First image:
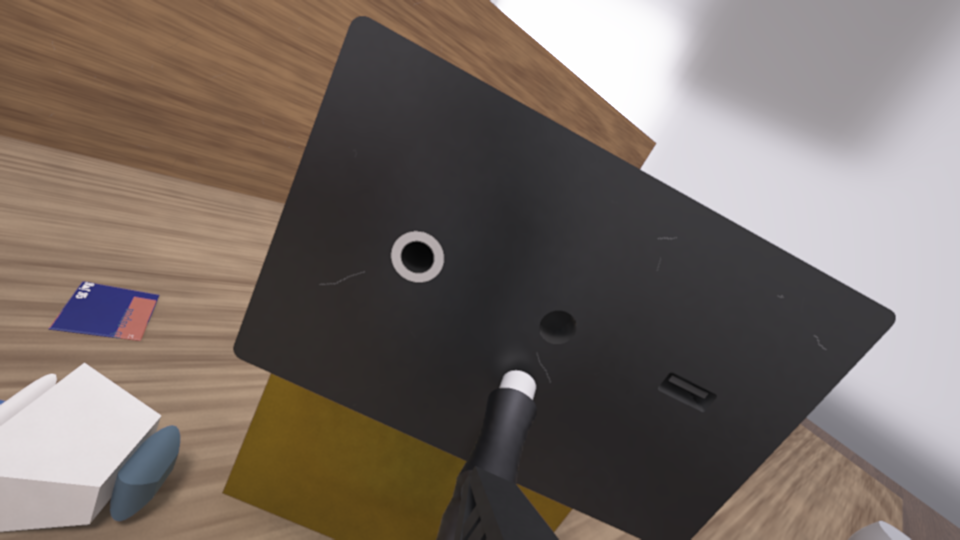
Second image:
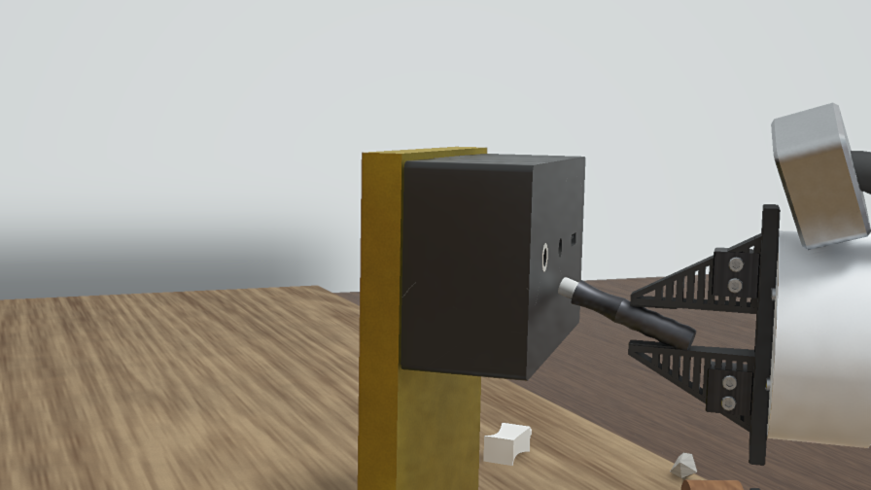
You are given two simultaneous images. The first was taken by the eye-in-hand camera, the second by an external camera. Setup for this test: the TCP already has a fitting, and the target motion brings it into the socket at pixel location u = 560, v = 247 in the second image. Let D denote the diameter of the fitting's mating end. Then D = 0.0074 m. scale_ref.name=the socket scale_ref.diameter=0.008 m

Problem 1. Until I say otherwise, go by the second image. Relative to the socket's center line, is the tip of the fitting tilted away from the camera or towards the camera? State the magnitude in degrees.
5° away
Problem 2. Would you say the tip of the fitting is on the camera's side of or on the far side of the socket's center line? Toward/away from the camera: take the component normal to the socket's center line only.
Far side
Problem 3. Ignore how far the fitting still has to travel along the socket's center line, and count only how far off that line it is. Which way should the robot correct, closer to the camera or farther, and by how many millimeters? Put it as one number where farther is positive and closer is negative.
-1 mm
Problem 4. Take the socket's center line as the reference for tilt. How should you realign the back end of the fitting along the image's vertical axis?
Tilt it up
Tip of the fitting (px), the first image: [519, 382]
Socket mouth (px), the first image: [557, 327]
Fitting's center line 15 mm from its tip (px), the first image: [501, 438]
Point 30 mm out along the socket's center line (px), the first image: [584, 418]
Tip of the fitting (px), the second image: [561, 285]
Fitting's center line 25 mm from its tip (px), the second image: [618, 309]
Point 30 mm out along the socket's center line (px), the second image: [634, 251]
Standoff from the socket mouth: 1 mm
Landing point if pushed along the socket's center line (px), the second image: [558, 285]
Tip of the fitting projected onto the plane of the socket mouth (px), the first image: [519, 379]
